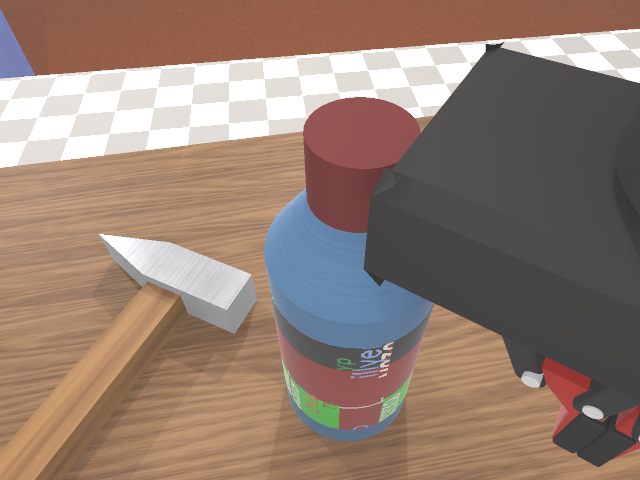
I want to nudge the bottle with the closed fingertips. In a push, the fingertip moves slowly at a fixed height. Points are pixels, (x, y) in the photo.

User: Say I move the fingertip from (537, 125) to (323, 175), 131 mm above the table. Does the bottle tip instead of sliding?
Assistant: Yes
